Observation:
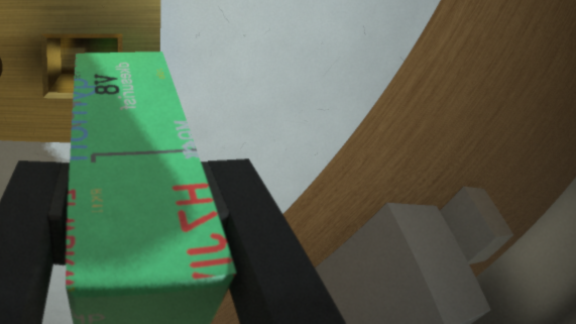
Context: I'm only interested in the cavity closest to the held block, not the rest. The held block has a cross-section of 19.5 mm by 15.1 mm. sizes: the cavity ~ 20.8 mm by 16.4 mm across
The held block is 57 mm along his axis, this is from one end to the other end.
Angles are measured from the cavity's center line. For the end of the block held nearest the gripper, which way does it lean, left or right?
right
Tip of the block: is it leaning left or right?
Left.
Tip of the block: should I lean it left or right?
Right.
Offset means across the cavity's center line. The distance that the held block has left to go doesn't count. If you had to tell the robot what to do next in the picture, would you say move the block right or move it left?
I'd say move it left.
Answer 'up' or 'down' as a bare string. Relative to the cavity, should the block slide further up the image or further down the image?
down
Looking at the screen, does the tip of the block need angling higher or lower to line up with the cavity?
Lower
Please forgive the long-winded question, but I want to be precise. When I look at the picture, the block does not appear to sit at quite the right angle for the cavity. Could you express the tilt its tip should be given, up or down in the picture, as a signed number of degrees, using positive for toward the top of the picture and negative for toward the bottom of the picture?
-18.7°
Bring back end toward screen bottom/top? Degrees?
Toward screen top, 18.7°
